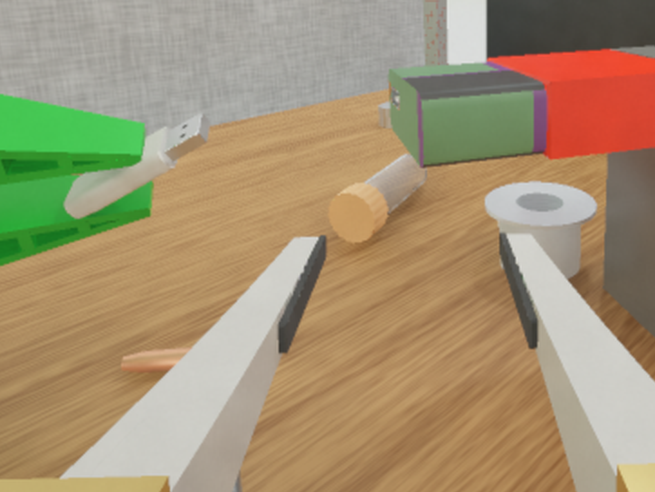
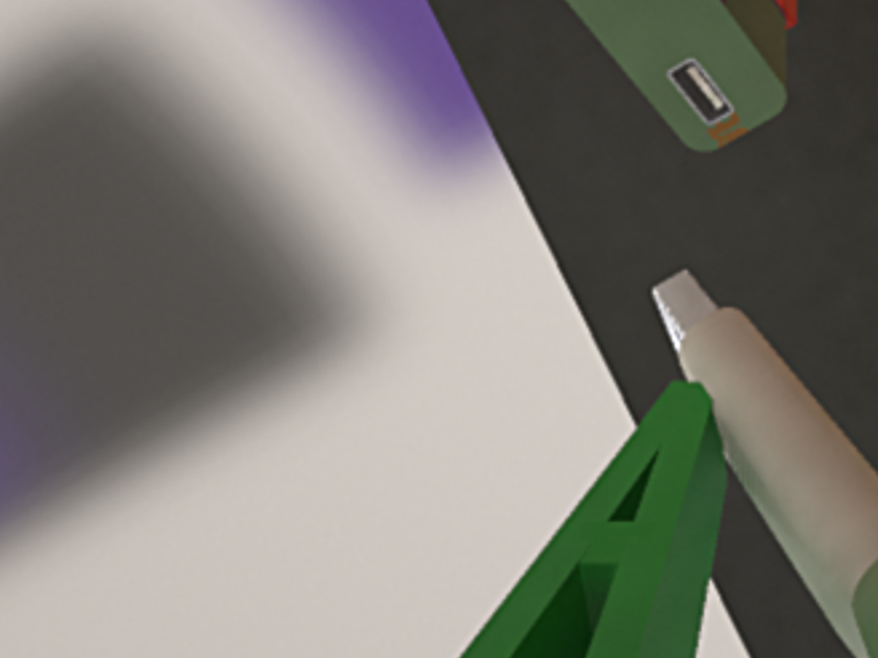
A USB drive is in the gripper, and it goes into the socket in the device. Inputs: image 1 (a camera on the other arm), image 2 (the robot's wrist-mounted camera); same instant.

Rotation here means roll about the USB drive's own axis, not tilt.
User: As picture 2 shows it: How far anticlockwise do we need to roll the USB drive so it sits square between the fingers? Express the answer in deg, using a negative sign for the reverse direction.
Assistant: -14
